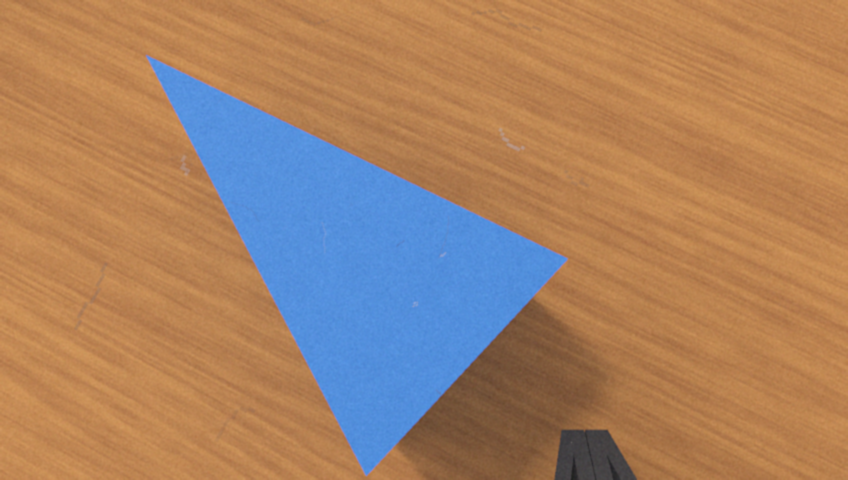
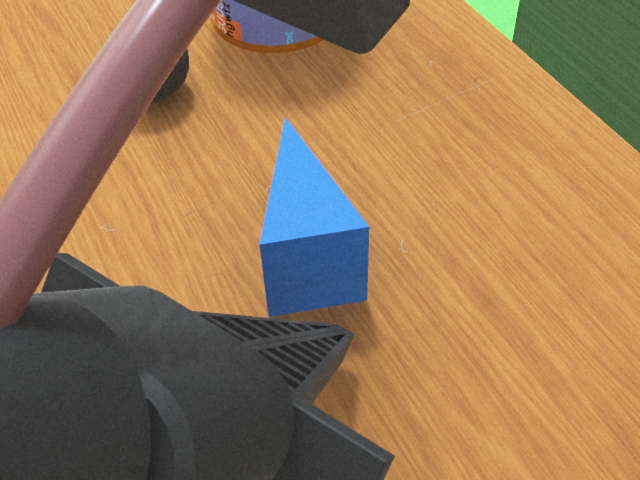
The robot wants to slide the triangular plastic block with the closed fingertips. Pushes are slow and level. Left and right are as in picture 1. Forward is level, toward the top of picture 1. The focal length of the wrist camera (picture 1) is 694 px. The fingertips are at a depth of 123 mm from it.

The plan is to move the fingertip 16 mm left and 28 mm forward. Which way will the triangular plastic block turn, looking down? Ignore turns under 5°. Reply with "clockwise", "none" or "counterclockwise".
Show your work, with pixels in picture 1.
The push goes from (580, 450) to (488, 294).
In picture 1, it goes mostly up.
The center of mass is at (370, 275). Projected to the push's height, it's at (376, 283).
The push's line passes right of the center of mass.
Pushing up, right of the center of mass, turns it counterclockwise.
Answer: counterclockwise
